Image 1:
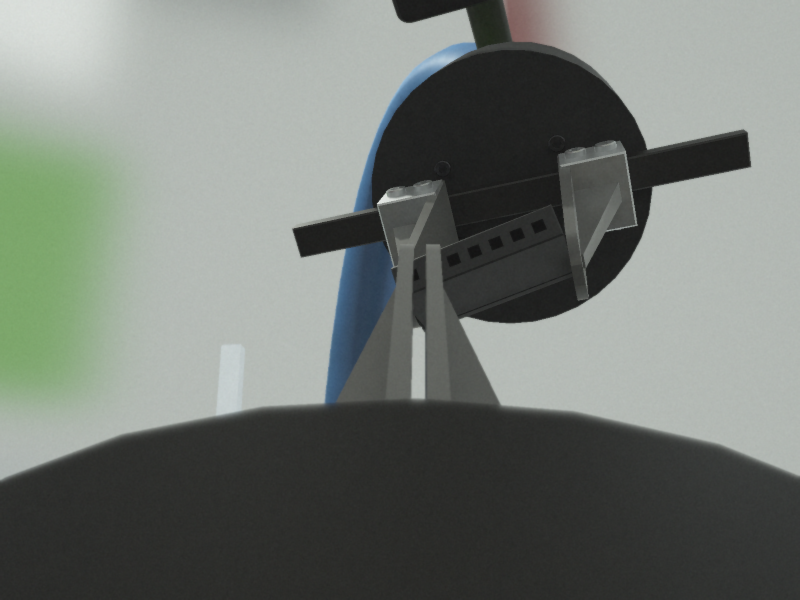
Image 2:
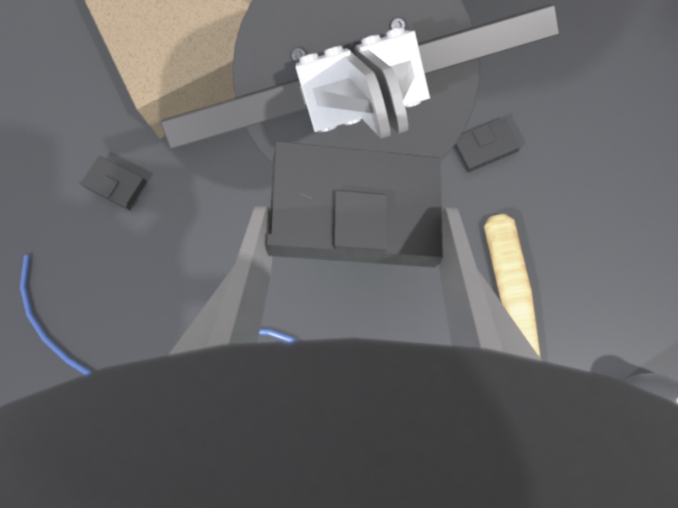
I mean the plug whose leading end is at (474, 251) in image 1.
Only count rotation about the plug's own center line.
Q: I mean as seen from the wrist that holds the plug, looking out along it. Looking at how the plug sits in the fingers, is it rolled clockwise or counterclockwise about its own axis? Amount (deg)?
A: Clockwise, 12°
